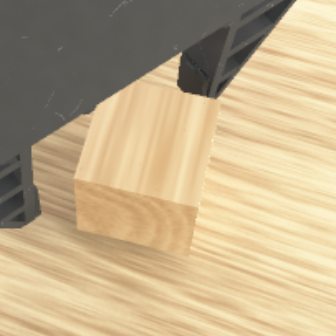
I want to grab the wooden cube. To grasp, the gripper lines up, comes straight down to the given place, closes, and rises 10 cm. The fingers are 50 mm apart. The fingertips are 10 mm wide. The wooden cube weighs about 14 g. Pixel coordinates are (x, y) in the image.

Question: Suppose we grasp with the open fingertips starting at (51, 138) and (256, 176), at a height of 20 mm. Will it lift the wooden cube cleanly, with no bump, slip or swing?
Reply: Yes
